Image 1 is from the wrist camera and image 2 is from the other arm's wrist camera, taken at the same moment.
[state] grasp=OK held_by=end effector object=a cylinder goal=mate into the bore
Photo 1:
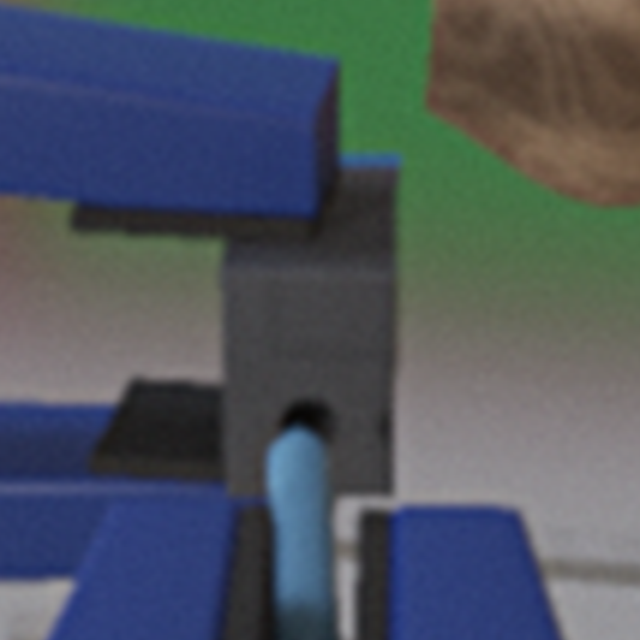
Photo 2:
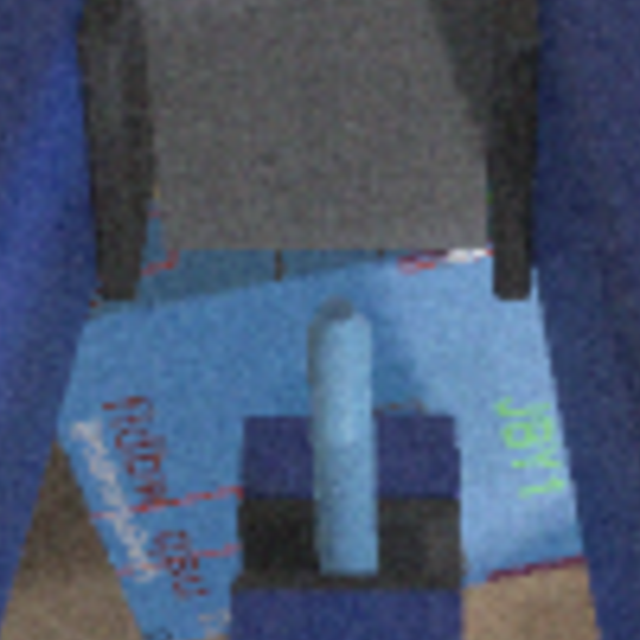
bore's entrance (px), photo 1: (308, 425)
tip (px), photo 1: (298, 445)
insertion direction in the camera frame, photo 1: [0.01, -0.55, 0.83]
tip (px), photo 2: (337, 309)
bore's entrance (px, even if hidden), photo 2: (278, 181)
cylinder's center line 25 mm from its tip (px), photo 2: (346, 528)
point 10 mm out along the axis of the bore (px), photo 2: (283, 291)
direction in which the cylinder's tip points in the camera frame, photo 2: [0.00, -0.74, -0.67]
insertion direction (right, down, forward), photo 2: [0.01, -0.79, -0.62]
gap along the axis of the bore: 11.5 mm
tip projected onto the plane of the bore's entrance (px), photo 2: (333, 184)
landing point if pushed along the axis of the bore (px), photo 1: (304, 385)

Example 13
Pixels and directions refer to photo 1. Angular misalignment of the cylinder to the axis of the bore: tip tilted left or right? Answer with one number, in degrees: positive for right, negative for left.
-4

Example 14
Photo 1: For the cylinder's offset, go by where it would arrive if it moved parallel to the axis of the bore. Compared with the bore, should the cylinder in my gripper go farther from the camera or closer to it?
It should go farther from the camera.

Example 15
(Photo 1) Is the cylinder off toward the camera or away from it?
toward
